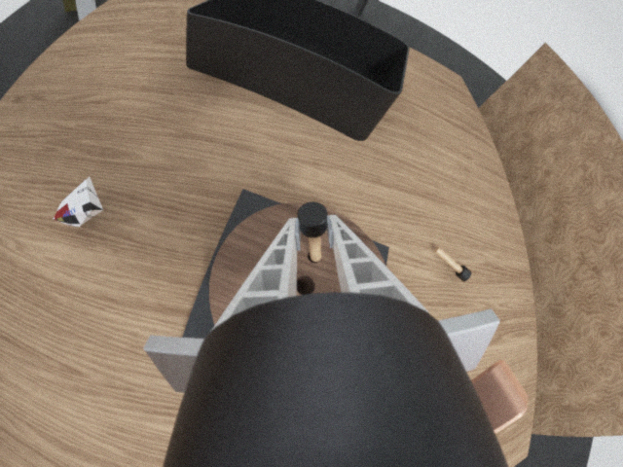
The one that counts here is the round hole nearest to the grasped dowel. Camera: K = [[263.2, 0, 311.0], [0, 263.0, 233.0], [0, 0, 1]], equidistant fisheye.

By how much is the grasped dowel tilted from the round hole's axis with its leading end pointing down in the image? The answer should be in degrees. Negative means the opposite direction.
7
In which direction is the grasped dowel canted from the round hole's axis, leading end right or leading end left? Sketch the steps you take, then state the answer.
Leading end at (315,256)
50 mm back along its center line: (312,215)
If it were straight, that would be at (347,228)
The difference has a component of 32.6 px left
At about 1.9 px/mm, that's 32.6 / 1.9 = 17.2 mm
Its rear end leans asin(17.2 / 50) = 20° that way, so its leading end points right
Answer: right
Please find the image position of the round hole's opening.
(313,256)
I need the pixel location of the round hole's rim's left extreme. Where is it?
(307,256)
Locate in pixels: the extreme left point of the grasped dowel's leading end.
(310,256)
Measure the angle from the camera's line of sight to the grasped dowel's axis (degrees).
24°
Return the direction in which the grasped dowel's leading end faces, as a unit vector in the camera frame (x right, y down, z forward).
[0.05, 0.48, 0.87]
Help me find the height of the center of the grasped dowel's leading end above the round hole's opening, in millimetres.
3.4 mm
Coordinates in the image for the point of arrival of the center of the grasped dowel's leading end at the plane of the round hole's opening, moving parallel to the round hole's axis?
(314,258)
